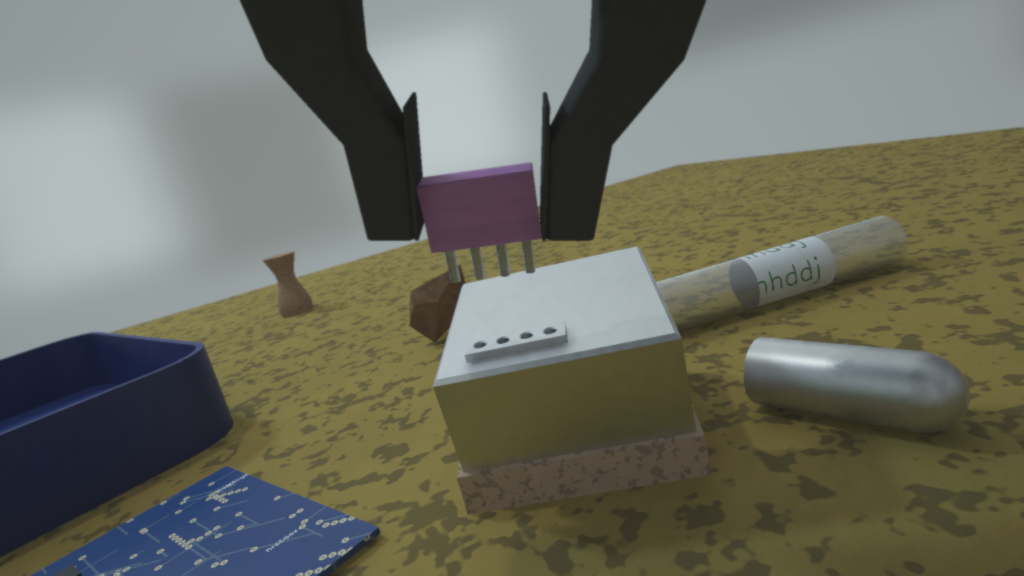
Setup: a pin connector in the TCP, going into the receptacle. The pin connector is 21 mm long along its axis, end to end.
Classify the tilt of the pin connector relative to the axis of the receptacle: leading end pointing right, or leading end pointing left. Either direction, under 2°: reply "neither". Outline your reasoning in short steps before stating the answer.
Leading end at x=493, y=276
20 mm back along its center line: x=476, y=179
If it were straight, that would be at x=465, y=180
The difference has a component of 10.5 px right
At about 5.36 px/mm, that's 10.5 / 5.36 = 2.0 mm
Its back end leans asin(2.0 / 20) = 6° that way, so its leading end points left
So: Left
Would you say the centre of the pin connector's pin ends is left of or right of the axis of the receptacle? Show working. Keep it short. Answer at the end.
Leading end at x=493, y=276, receptacle at x=514, y=337
Gap along the axis ≈ 14.8 mm
Pushed straight in, it lands at x=511, y=339
Its miss has a component of 4.2 px left
Scale that way ≈ 4.75 px/mm
Offset = 4.2 / 4.75 = 0.9 mm
So: Left
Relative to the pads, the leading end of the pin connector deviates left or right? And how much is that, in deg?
8° right
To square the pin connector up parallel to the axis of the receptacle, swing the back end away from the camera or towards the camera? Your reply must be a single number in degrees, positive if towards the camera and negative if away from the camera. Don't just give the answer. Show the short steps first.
Leading end at x=493, y=276
20 mm back along its center line: x=476, y=179
If it were straight, that would be at x=465, y=180
The difference has a component of 1.5 px towards the camera
At about 1.09 px/mm, that's 1.5 / 1.09 = 1.4 mm
Its back end leans asin(1.4 / 20) = 4° that way, so its leading end points away from the camera
So: -4
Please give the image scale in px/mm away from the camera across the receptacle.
2.2
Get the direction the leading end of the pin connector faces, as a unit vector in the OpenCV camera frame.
[0.14, 0.89, 0.44]
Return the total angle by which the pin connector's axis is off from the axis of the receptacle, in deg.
7
